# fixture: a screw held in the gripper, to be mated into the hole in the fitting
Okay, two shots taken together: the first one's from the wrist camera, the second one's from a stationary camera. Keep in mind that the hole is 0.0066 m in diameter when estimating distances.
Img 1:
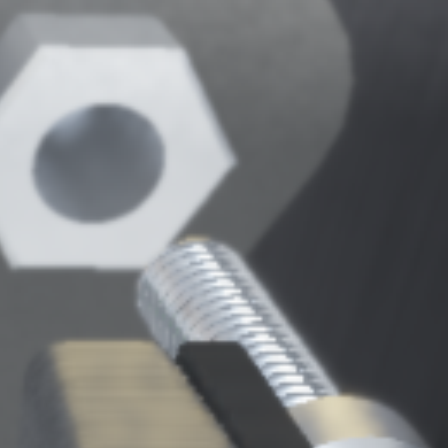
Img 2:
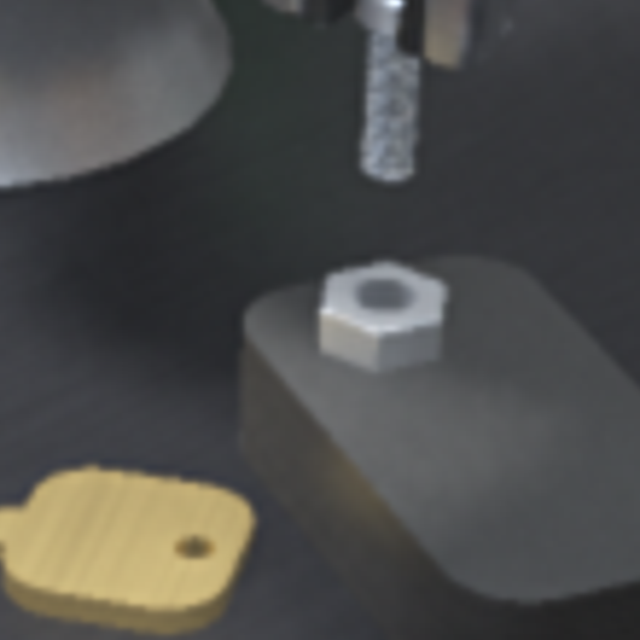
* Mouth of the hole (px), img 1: (98, 164)
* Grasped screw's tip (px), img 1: (190, 287)
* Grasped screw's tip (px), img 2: (387, 168)
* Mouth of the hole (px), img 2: (383, 295)
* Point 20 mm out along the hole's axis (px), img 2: (394, 112)
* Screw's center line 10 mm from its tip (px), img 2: (393, 74)
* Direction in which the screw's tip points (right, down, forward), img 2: [-0.02, 0.75, 0.66]
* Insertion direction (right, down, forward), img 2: [-0.02, 0.76, 0.66]
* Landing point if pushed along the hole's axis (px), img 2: (380, 298)
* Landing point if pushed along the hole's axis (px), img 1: (99, 150)
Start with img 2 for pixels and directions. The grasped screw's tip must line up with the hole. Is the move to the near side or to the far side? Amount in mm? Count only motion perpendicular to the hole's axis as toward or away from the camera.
0.7 mm to the far side
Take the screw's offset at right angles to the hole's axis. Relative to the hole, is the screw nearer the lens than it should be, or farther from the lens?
Nearer
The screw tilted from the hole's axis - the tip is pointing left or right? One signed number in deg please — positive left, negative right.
0.0
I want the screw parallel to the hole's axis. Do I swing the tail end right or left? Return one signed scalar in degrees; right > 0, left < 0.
0.0
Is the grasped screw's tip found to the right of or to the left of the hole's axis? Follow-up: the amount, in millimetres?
0.3 mm left
